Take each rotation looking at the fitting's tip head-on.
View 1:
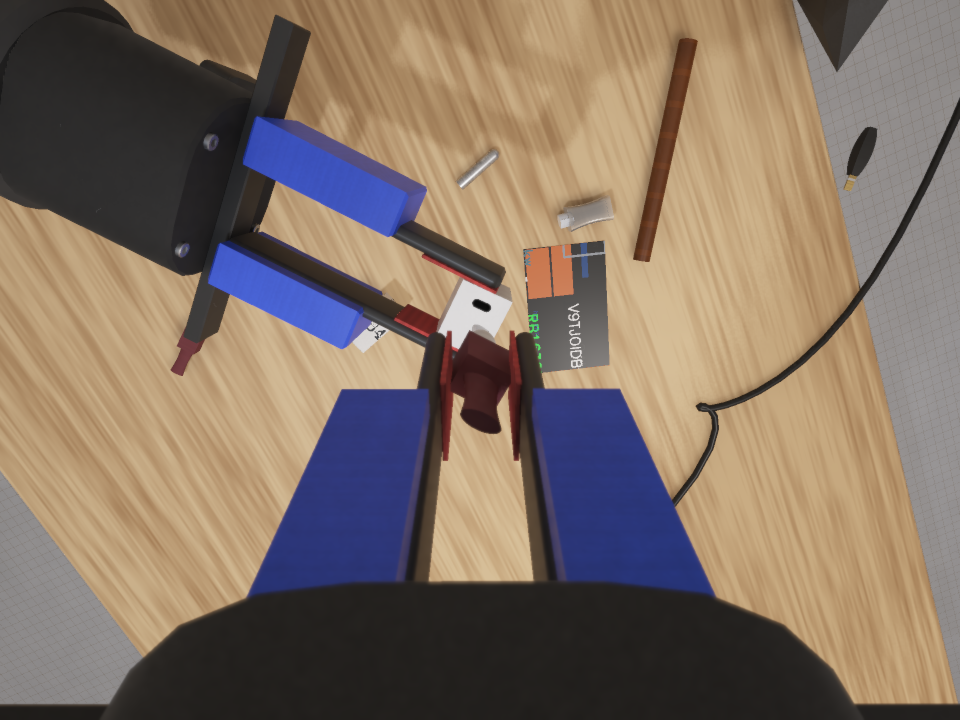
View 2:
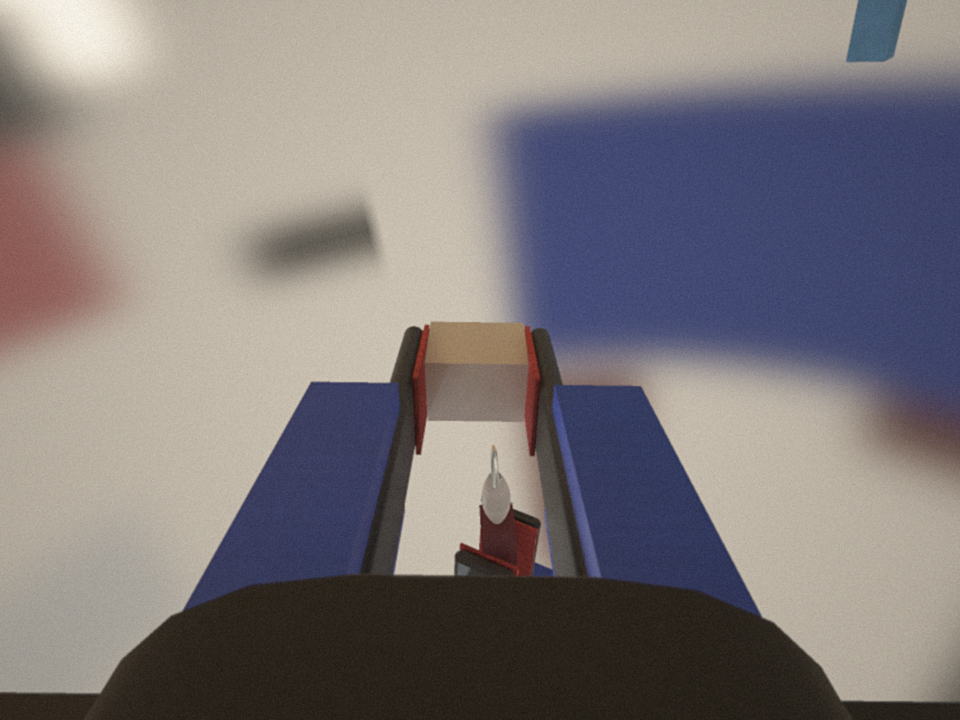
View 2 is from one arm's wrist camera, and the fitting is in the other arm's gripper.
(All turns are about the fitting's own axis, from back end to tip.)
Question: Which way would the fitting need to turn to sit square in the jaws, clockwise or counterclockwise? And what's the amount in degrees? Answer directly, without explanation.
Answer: 28.3 degrees clockwise
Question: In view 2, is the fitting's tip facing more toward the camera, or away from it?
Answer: Toward
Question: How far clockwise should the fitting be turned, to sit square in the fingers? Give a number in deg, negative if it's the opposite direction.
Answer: 28.3
